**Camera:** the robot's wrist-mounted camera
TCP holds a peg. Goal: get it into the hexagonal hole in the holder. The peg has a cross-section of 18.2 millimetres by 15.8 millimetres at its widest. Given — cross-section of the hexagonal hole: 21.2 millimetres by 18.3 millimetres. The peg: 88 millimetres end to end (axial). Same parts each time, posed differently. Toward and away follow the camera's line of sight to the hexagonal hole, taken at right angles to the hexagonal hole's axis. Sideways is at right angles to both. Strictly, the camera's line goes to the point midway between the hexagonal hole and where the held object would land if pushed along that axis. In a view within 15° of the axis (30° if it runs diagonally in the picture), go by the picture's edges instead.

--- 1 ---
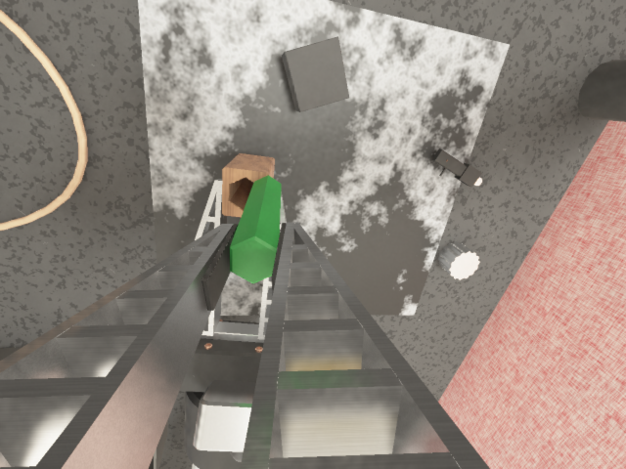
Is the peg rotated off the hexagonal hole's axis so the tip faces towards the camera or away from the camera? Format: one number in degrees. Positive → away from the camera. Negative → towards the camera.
1.5
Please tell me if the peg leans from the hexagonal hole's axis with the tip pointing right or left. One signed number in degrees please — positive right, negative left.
-2.0
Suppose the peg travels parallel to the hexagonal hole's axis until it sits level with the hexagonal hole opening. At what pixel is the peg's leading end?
(267, 189)
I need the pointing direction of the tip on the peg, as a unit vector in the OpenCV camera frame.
[-0.09, -0.41, 0.91]

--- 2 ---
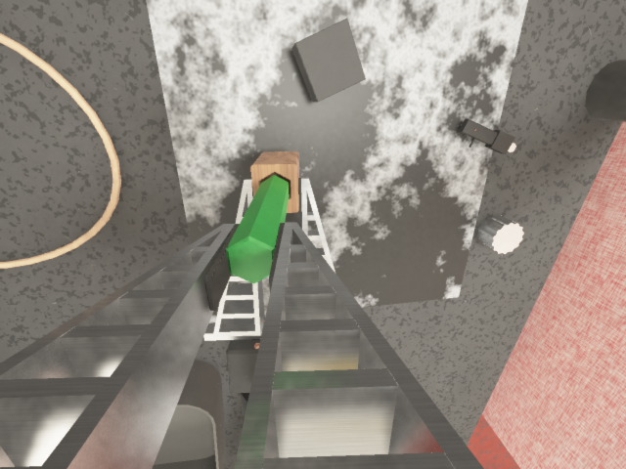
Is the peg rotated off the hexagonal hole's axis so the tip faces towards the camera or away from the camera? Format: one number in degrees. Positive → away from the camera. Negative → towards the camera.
0.0
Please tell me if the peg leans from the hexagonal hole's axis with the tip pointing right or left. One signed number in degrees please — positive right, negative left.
0.0
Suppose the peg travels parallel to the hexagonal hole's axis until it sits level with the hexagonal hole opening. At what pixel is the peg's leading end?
(275, 189)
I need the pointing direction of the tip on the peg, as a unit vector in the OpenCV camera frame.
[-0.02, -0.41, 0.91]

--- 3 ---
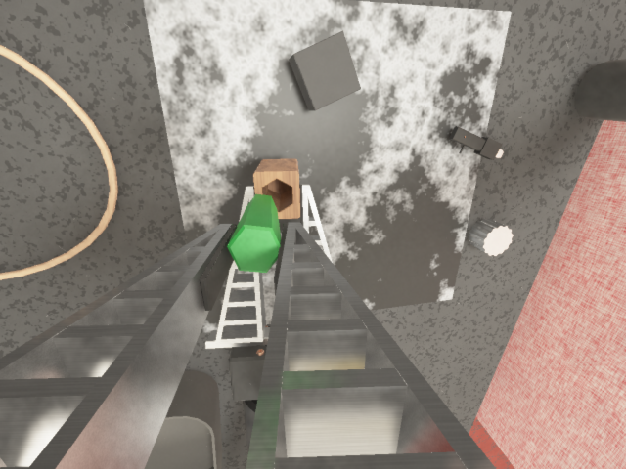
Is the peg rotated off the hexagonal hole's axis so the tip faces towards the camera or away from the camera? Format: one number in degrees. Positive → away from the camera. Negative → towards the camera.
9.2
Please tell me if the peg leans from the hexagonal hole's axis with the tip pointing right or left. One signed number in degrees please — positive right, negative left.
-1.8
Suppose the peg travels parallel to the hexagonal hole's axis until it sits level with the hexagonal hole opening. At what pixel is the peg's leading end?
(262, 206)
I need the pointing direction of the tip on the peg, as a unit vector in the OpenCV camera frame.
[-0.14, -0.24, 0.96]

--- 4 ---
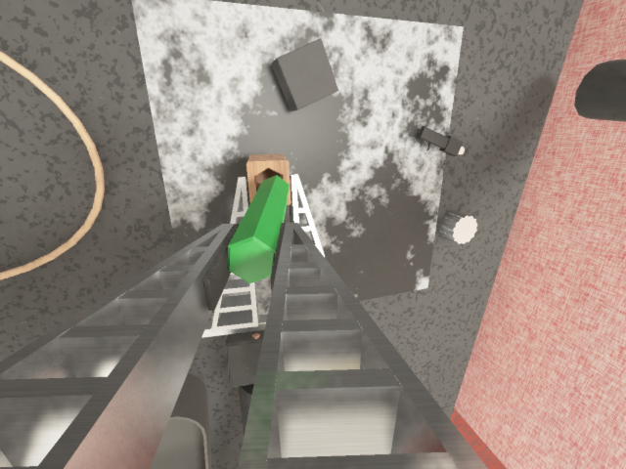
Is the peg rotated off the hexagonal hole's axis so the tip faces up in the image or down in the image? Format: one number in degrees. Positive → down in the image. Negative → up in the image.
-4.1
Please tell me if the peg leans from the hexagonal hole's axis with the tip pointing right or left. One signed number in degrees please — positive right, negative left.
8.1
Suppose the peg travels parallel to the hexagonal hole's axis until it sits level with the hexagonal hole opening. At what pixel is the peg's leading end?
(274, 183)
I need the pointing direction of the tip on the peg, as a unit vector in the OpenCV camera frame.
[-0.02, -0.41, 0.91]

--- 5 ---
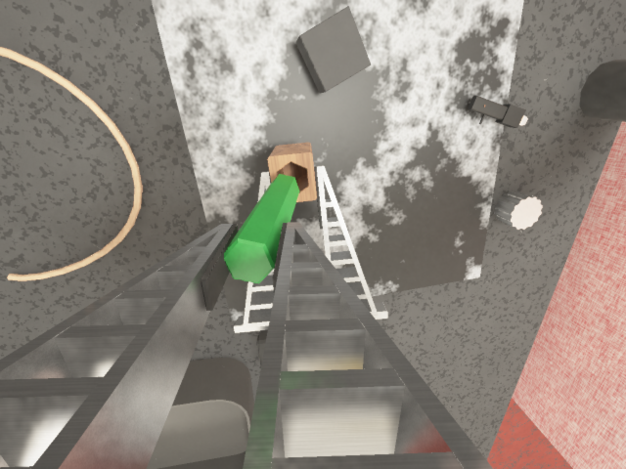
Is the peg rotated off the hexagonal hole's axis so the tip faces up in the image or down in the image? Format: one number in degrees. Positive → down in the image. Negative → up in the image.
-1.0
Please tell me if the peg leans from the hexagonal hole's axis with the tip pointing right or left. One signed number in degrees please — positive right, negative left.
4.5
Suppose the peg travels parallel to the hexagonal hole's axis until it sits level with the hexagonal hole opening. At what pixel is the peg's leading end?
(285, 184)
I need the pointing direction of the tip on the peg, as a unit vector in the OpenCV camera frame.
[0.05, -0.43, 0.90]

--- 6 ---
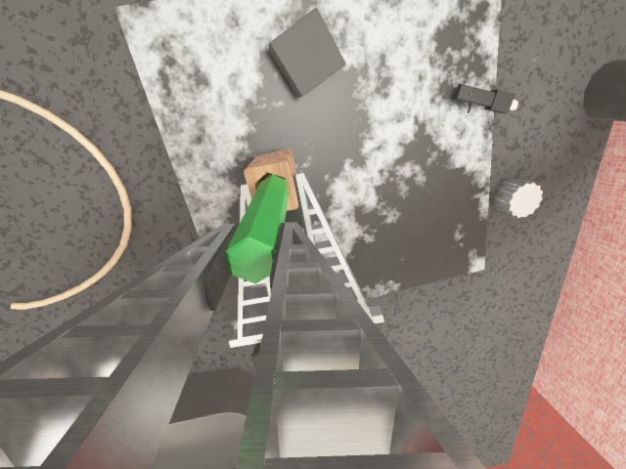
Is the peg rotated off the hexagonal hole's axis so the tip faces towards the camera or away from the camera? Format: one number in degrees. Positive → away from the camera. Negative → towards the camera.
-0.3
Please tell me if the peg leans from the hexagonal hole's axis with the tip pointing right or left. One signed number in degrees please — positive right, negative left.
-0.5
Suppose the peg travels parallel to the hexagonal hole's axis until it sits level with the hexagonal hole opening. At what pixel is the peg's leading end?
(274, 188)
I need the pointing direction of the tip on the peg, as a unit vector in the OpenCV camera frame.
[-0.03, -0.42, 0.91]

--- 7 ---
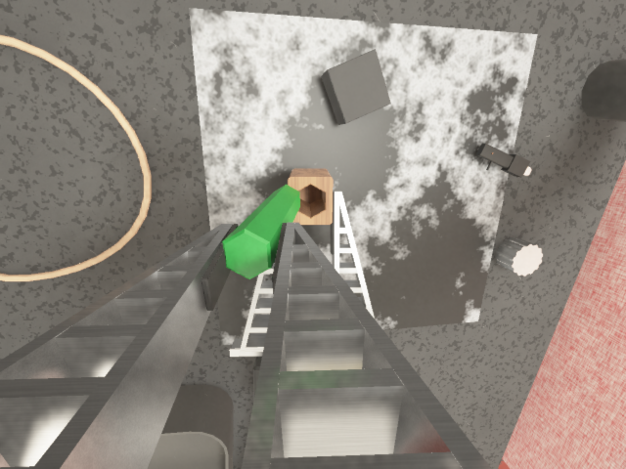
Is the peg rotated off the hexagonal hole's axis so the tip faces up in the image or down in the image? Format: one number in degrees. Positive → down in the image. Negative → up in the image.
-0.8
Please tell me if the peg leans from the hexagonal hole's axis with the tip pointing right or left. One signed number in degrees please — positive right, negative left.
5.3
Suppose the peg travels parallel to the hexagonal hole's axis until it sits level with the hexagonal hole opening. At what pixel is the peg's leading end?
(287, 198)
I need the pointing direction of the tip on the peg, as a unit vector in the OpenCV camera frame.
[0.07, -0.32, 0.94]

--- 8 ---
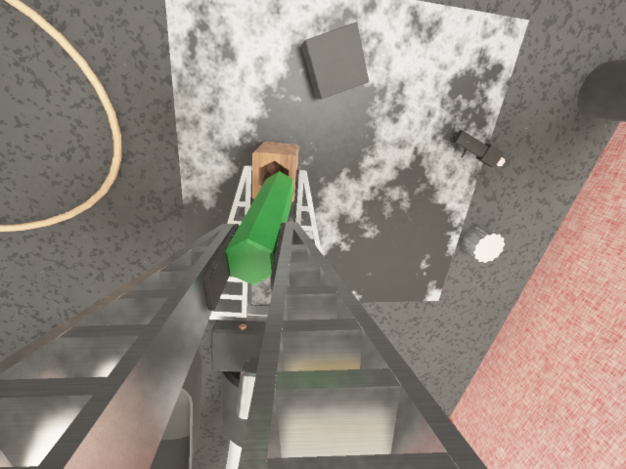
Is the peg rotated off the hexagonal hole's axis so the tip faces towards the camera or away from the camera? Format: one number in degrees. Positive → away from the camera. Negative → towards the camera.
-2.1
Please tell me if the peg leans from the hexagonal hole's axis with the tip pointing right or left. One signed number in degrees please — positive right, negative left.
1.1
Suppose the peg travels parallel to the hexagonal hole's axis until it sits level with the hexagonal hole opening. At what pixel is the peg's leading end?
(281, 181)
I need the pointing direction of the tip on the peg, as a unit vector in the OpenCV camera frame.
[0.02, -0.44, 0.90]
